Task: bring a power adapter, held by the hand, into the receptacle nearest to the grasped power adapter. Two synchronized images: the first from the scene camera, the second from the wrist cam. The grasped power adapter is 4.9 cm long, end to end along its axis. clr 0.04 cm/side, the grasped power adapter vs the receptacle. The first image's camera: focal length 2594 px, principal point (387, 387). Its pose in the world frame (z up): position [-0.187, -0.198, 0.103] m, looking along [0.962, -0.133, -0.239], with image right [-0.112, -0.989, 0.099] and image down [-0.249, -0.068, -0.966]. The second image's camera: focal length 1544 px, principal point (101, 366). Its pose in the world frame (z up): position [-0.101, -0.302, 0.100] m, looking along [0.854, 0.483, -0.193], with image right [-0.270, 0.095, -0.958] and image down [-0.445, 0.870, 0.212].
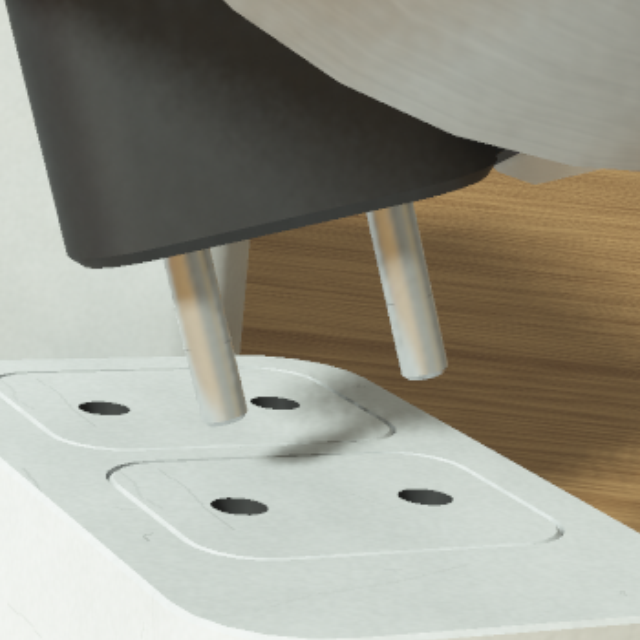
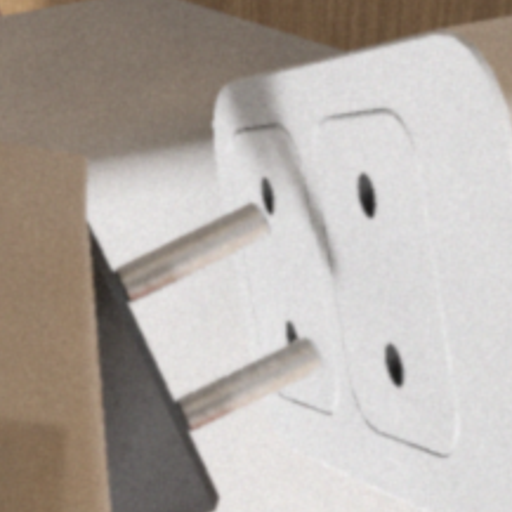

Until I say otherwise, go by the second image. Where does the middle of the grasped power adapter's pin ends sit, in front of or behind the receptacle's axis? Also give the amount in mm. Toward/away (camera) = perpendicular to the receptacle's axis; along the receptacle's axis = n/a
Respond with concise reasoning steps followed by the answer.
The second image: tip at (292, 286), receptacle at (380, 281)
The first image: tip at (326, 398), receptacle at (334, 501)
Let g be the gap along the axis, d the offset away from the second image's camera, and s the offset downward in the second image
s ≈ -1.5 mm
In the second image it looks 9.6 mm out along the axis: 0.93 g + 0.37 d = 9.6
In the first image it looks -1.7 mm across the axis (right is positive): -0.58 d - 0.82 s = -1.7
Solving: g = 8.3 mm, d = 5.1 mm
=> 5.1 mm behind
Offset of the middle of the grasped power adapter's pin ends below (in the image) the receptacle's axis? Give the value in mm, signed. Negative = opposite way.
-1.5
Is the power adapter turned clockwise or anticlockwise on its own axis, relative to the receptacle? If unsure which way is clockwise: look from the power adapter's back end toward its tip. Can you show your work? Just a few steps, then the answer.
Across its tip, its midline runs from (258, 201) to (323, 364)
Matched to the receptacle, that would run from (248, 192) to (334, 378)
So it's rolled about 23° clockwise
=> Clockwise
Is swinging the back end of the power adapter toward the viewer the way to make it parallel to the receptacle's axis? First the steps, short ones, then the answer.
If it were straight, the power adapter would be seen about 71° from end-on
It's seen about 83° from end-on
Its back end leans 83 - 71 = 12° away from the viewer, so its tip points toward the viewer
=> Yes
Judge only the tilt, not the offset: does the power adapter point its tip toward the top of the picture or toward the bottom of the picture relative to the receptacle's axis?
Up
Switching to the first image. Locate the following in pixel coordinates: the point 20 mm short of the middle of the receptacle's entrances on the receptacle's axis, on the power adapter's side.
(355, 288)
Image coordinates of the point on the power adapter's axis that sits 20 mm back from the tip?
(278, 188)
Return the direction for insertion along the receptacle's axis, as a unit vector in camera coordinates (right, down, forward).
[-0.10, 0.97, 0.24]
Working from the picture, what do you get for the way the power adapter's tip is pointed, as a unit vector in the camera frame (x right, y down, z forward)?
[0.21, 0.96, 0.20]
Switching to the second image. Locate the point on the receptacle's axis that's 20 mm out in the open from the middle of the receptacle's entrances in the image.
(208, 319)
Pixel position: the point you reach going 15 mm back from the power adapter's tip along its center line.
(171, 344)
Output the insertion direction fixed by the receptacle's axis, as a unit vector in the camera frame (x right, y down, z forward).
[0.96, -0.21, 0.19]
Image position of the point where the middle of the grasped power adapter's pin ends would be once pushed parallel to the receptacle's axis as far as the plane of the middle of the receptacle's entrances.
(361, 271)
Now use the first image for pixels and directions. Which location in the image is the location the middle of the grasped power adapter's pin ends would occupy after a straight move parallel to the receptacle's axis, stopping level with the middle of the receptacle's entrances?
(317, 484)
